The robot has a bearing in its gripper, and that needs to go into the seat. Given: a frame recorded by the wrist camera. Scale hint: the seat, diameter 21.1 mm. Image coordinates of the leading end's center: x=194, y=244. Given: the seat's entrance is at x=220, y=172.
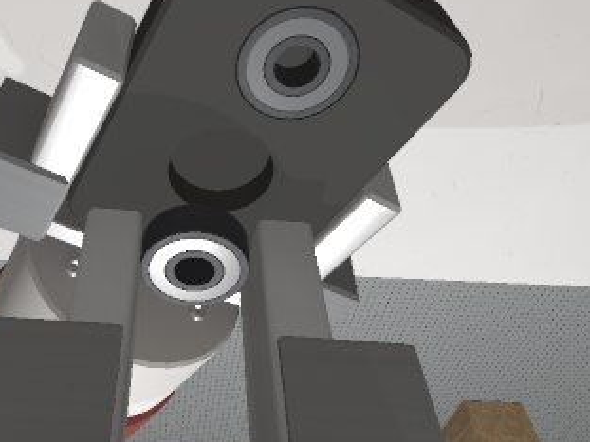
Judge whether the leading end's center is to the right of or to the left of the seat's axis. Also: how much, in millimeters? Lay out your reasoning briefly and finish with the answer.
Leading end at x=194, y=244, seat at x=220, y=172
Gap along the axis ≈ 11.4 mm
Pushed straight in, it lands at x=195, y=206
Its miss has a component of 25.9 px to the left
Scale that way ≈ 4.87 px/mm
Offset = 25.9 / 4.87 = 5.3 mm
Answer: Left, 5.3 mm
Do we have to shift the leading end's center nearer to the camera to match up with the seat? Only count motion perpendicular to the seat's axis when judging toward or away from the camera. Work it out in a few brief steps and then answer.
Leading end at x=194, y=244, seat at x=220, y=172
Gap along the axis ≈ 11.4 mm
Pushed straight in, it lands at x=195, y=206
Its miss has a component of 33.8 px further from the camera
Scale that way ≈ 3.79 px/mm
Offset = 33.8 / 3.79 = 8.9 mm
Answer: Yes
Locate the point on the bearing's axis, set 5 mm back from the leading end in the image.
x=194, y=262
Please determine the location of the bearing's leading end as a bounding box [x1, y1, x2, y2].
[142, 204, 247, 279]
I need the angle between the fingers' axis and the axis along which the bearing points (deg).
0 degrees
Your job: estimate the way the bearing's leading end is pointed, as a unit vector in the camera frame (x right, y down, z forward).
[0.04, -0.70, 0.71]
